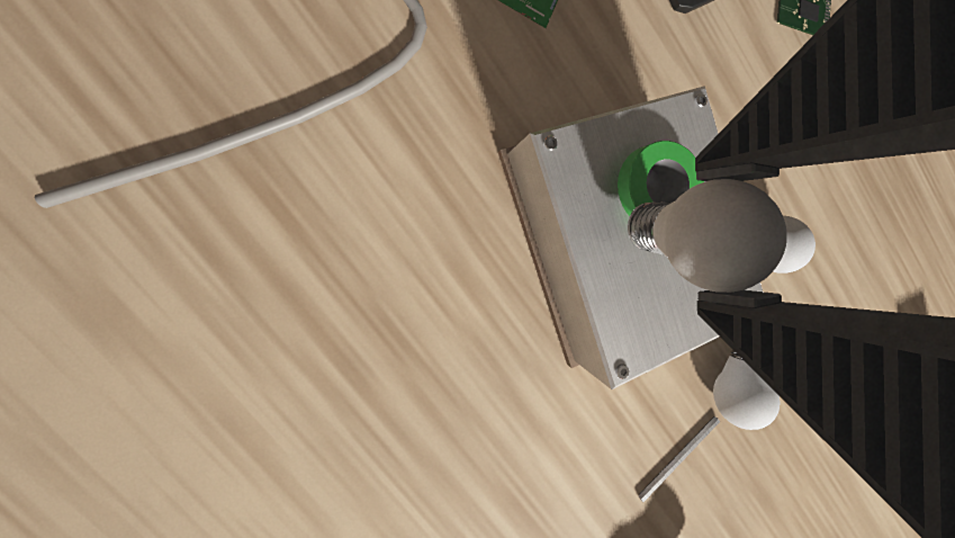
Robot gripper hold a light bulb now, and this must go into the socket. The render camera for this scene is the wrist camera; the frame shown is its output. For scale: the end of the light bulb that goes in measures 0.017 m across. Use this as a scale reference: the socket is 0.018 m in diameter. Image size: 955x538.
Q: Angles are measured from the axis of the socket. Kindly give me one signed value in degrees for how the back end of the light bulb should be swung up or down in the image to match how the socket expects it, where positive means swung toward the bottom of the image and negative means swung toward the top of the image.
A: -5°
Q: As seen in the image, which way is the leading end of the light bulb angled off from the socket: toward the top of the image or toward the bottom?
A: top
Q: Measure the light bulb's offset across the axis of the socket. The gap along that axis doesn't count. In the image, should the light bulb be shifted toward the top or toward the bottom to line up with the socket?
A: Toward the top
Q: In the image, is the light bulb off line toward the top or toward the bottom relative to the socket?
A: Toward the bottom
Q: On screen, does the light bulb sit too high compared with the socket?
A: No
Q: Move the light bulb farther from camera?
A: Yes
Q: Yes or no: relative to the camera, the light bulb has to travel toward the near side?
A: No
